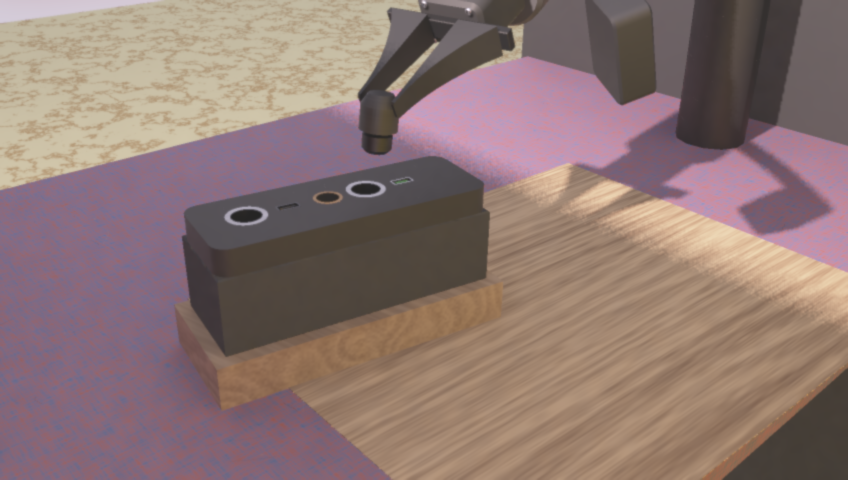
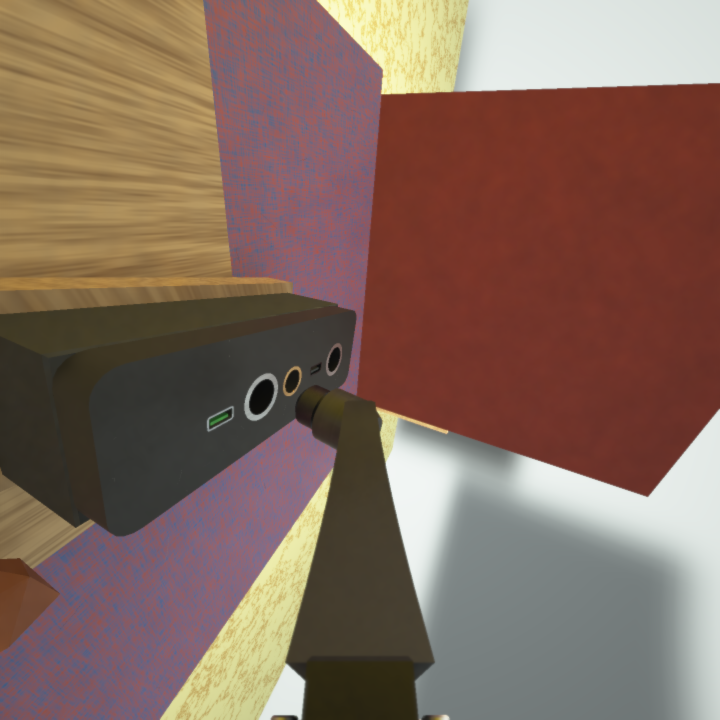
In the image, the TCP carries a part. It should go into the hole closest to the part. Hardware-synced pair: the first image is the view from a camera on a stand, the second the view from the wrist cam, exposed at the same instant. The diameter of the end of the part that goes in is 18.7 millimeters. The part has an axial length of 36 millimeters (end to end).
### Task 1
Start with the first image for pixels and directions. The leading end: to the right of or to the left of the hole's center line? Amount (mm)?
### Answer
7 mm right
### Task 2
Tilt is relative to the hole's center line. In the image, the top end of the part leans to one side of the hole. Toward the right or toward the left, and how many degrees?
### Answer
Toward the right, 6°
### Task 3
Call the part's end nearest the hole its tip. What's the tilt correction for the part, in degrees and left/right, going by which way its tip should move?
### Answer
6° right
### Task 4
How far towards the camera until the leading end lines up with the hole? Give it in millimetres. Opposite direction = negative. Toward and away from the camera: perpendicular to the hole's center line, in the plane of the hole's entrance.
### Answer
-5
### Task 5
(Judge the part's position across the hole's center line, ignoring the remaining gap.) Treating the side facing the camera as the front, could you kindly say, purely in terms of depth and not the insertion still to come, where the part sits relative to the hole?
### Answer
In front of it
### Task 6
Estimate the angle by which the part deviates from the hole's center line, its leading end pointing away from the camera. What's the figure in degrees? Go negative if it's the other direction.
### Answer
-5
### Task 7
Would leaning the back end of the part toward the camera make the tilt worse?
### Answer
No
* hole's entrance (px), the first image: (365, 189)
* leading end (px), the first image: (376, 151)
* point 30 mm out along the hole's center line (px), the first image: (365, 144)
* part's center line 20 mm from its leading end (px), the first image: (378, 119)
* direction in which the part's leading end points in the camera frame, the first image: [-0.11, 0.92, 0.38]
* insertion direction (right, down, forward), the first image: [-0.02, 0.89, 0.46]
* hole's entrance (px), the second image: (262, 396)
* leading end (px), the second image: (304, 401)
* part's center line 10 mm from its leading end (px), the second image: (322, 410)
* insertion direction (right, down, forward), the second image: [-0.91, -0.26, 0.33]
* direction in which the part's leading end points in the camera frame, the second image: [-0.85, -0.31, 0.43]
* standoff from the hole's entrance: 27 mm
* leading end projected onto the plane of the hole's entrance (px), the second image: (258, 385)
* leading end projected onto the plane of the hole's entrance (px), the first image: (376, 192)
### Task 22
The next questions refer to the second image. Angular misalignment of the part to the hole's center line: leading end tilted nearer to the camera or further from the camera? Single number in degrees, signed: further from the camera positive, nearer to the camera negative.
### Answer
+5
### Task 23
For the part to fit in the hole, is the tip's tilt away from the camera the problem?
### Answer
Yes
